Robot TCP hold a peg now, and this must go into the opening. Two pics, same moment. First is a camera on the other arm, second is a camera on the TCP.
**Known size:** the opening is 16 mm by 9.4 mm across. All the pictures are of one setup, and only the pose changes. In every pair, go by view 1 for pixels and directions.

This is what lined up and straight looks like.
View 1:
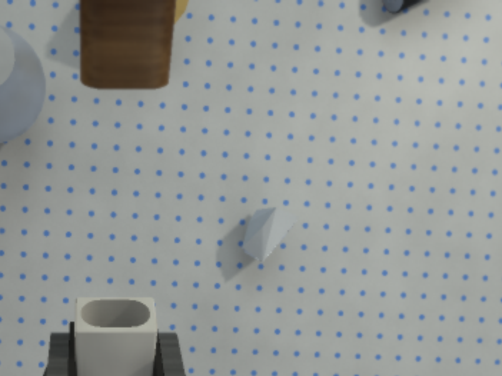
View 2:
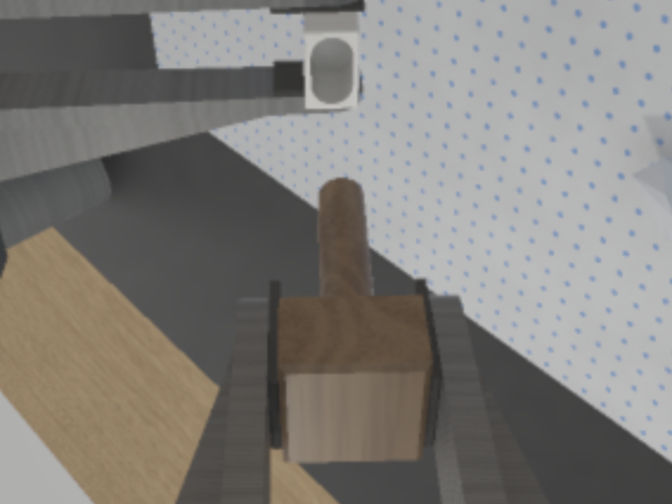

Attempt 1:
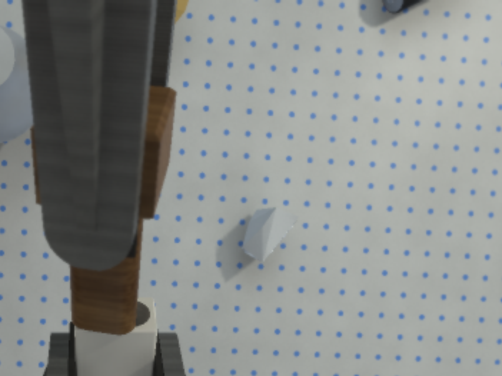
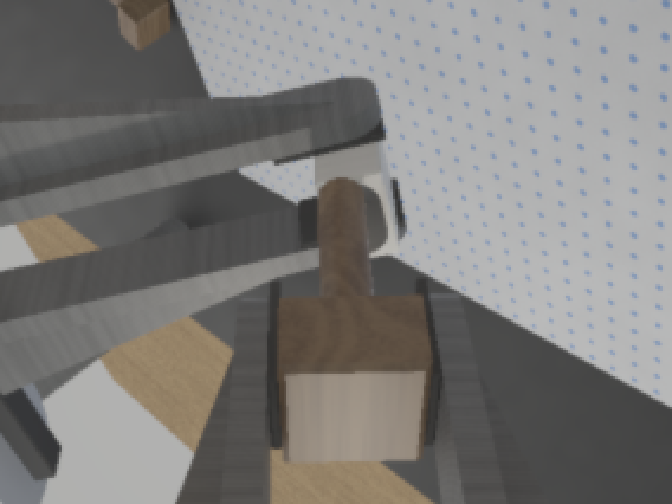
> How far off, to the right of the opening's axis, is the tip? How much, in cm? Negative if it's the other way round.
-0.26

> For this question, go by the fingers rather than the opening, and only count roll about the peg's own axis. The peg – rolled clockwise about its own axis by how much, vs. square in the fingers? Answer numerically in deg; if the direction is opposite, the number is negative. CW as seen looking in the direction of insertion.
0

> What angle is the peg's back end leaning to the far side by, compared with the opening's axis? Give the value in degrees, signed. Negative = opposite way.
0
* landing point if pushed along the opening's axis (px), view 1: [103, 320]

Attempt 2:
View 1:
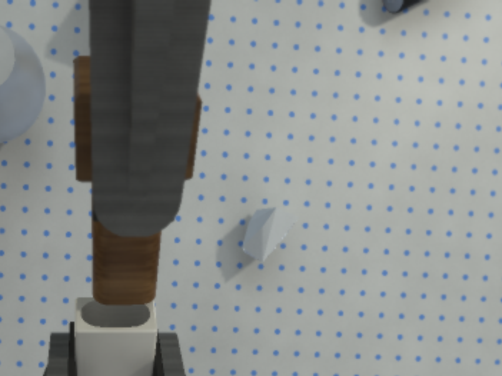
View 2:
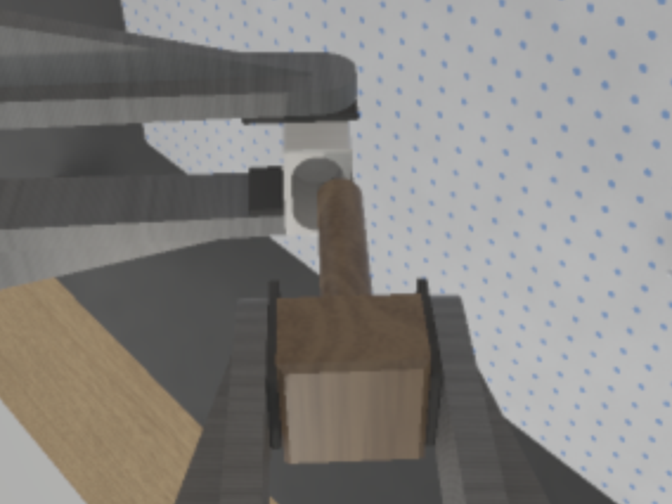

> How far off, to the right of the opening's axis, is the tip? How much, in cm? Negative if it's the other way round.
+0.18

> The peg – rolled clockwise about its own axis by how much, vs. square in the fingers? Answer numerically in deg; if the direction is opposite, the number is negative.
-1

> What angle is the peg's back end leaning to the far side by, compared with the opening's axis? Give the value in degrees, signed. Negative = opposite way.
0
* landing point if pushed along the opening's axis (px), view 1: [123, 302]

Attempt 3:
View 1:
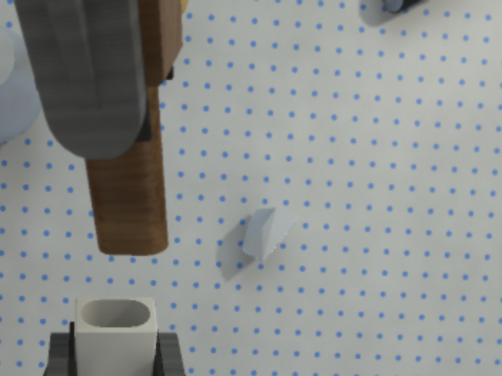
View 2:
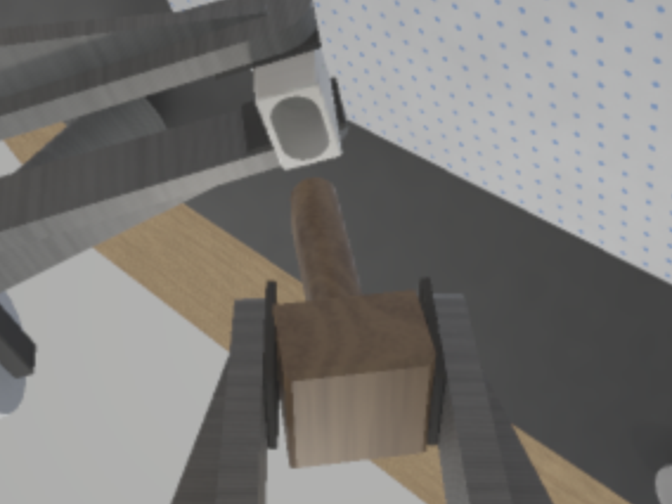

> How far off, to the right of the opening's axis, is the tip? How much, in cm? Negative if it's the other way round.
+0.31

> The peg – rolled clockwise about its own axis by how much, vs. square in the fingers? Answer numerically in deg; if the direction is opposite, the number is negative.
-1

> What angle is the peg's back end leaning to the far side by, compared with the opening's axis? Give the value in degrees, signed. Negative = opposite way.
+4
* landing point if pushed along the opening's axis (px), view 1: [128, 312]

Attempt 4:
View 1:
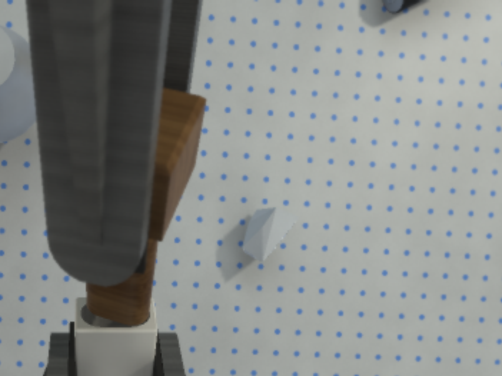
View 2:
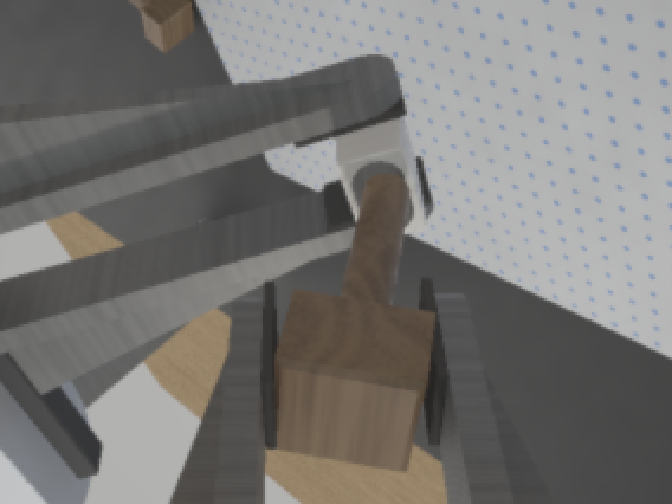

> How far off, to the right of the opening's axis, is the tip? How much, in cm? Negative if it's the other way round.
+0.05

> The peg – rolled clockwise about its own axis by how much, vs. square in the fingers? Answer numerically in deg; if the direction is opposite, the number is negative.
+4

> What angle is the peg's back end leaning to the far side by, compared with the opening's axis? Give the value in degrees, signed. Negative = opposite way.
-11
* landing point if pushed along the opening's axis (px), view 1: [117, 313]

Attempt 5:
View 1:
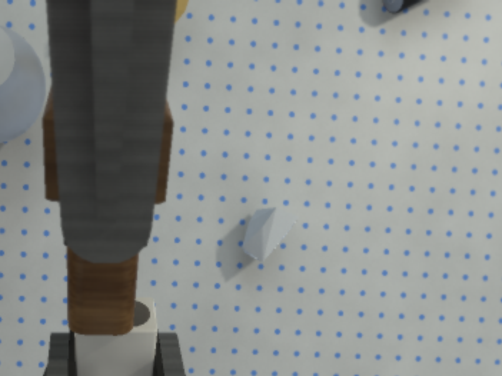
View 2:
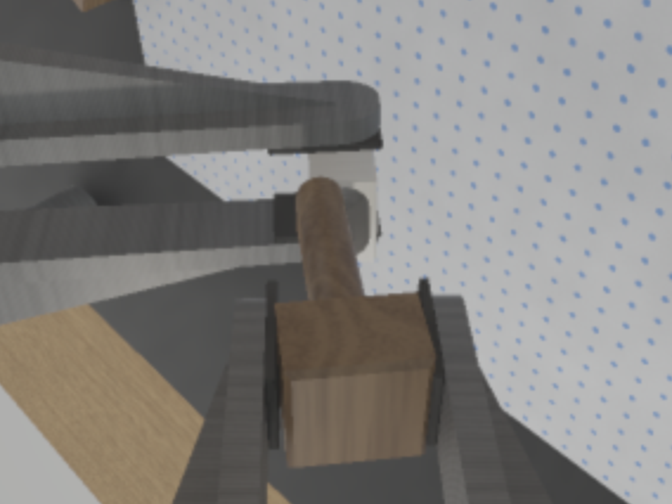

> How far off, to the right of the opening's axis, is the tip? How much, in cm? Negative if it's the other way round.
-0.33

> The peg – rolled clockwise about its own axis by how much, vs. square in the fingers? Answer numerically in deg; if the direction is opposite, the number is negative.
0

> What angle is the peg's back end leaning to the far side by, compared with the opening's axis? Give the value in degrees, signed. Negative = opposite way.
+5
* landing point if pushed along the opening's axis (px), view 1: [100, 326]
